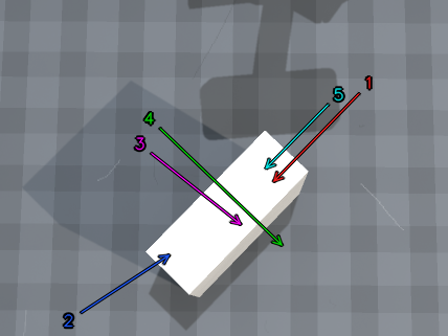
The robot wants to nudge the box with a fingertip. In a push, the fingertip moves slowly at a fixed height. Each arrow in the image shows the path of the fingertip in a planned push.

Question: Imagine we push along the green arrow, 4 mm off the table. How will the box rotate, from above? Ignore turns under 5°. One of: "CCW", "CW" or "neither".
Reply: CW
